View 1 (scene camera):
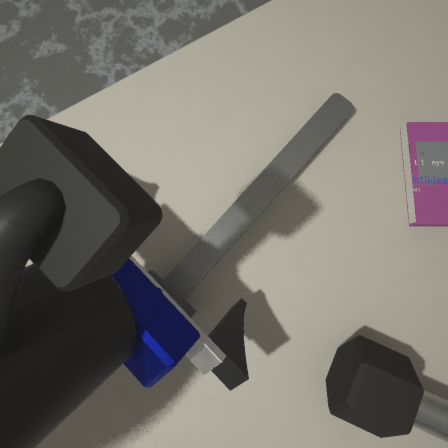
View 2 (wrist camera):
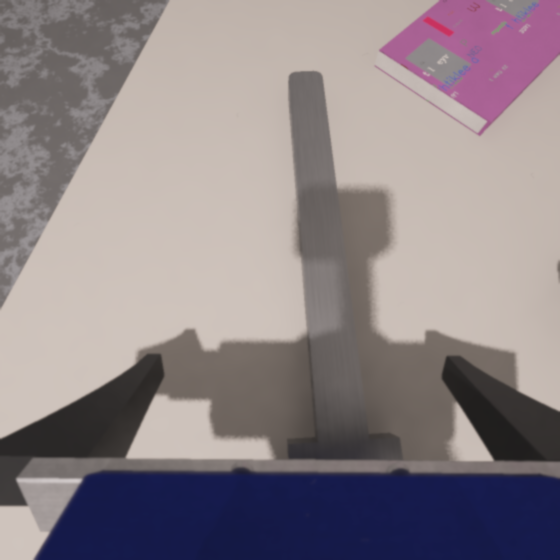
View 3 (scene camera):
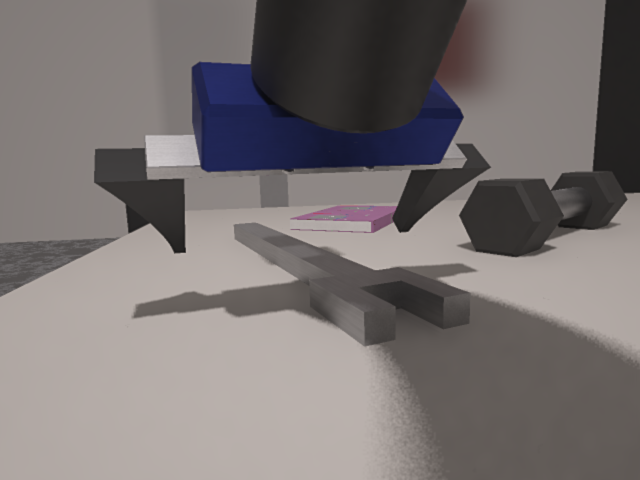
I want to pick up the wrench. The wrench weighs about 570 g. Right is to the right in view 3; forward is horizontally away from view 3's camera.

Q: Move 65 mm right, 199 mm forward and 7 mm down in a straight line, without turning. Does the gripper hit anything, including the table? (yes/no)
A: no
